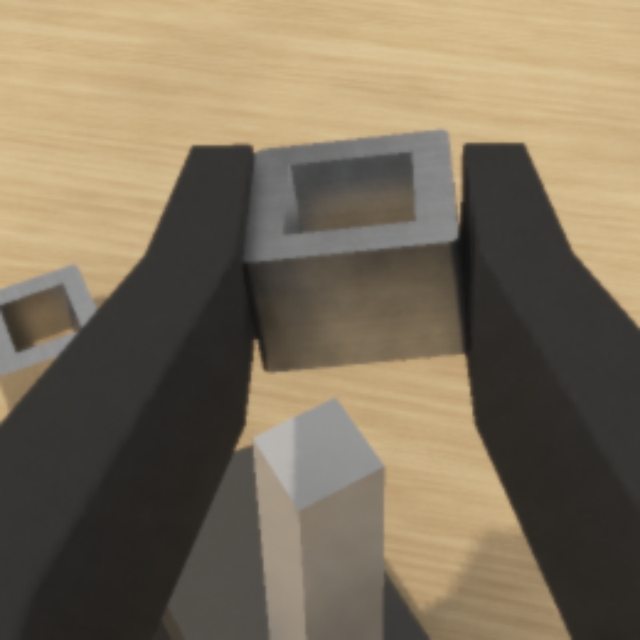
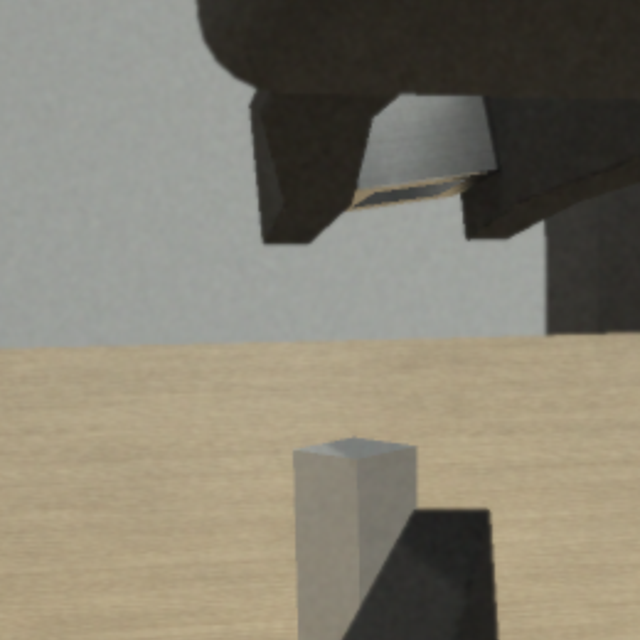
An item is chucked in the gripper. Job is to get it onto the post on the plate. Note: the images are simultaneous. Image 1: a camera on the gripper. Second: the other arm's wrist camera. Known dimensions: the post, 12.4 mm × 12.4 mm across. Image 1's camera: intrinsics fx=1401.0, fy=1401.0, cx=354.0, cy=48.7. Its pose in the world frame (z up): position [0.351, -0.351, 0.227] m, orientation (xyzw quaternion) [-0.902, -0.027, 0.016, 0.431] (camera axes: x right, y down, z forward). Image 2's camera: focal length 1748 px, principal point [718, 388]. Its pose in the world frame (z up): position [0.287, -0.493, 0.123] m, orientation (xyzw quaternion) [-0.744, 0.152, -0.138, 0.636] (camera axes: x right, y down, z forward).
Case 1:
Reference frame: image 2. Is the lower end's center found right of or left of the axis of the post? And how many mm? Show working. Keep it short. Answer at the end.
Lower end at [407, 194], post at [355, 447]
Gap along the axis ≈ 36.7 mm
Pushed straight on, it lands at [411, 452]
Its miss has a component of 56.1 px right
Scale that way ≈ 7.09 px/mm
Offset = 56.1 / 7.09 = 7.9 mm
Final answer: Right, 7.9 mm

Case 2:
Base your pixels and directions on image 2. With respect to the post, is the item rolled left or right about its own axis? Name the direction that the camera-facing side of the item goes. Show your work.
Across its lower end, its midline runs from [332, 204] to [478, 183]
Matched to the post, that would run from [353, 196] to [457, 191]
So it's rolled about 31° left
Final answer: Left

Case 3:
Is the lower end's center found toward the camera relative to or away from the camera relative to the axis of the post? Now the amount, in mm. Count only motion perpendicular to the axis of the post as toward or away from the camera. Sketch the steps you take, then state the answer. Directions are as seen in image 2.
Image 2: lower end at [407, 194], post at [355, 447]
Image 1: lower end at [367, 300], post at [318, 451]
Let g be the gap along the axis, d the offset away from image 2's camera, and s the offset to the right in image 2
s ≈ 7.9 mm
In image 2 it looks 35.2 mm out along the axis: 0.98 g + 0.18 d = 35.2
In image 1 it looks 15.3 mm out along the axis: 0.57 g + 0.77 d - 0.27 s = 15.3
Solving: g = 36.8 mm, d = -4.6 mm
Final answer: Toward, 4.6 mm

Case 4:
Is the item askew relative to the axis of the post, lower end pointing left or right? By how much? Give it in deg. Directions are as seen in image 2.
Right, 10°

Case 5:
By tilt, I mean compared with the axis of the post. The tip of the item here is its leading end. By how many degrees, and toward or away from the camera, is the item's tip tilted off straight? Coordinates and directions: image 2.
10 degrees, toward the camera.

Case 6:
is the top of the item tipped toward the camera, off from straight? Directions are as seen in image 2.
no
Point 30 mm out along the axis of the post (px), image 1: [312, 294]
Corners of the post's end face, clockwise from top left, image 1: [252, 437], [335, 397], [384, 466], [299, 510]
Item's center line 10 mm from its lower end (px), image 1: [355, 223]
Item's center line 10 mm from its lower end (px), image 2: [392, 123]
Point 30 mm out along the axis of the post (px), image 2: [350, 240]
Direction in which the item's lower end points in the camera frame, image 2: [0.20, 0.98, 0.02]
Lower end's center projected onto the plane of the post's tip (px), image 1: [367, 498]
